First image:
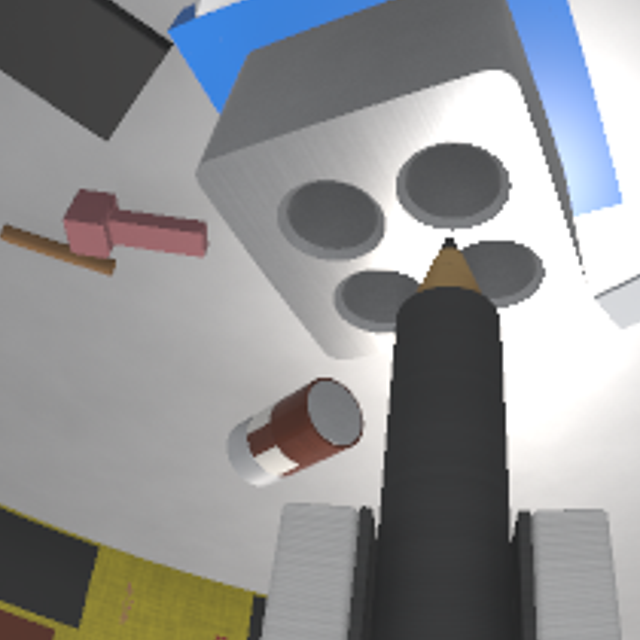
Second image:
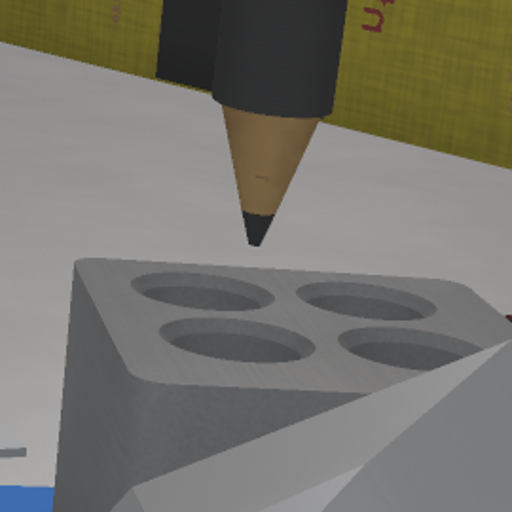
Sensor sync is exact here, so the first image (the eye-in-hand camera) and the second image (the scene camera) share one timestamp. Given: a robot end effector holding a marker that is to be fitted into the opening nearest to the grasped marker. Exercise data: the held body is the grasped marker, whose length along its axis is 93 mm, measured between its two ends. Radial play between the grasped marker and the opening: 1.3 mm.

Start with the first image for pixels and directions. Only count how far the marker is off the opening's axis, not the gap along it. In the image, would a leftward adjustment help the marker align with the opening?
No
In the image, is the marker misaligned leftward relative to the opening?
Yes
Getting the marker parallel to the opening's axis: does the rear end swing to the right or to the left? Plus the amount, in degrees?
right, 0.8 degrees
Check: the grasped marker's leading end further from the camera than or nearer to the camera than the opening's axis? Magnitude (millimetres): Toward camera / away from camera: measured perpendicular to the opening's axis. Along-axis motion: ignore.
further, 0.4 mm
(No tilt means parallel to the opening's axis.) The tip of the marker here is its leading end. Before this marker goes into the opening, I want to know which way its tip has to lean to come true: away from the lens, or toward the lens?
Toward the lens
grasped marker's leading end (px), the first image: [449, 239]
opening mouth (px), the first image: [453, 188]
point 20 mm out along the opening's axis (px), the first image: [454, 255]
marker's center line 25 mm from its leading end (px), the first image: [448, 336]
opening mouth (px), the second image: [237, 339]
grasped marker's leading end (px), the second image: [254, 244]
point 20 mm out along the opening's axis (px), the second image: [251, 213]
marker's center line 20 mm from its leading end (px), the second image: [270, 116]
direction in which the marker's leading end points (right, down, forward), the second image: [-0.12, 0.92, 0.36]
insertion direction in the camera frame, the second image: [-0.11, 0.94, 0.32]
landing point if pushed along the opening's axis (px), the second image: [243, 339]
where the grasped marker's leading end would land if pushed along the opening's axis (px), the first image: [449, 190]
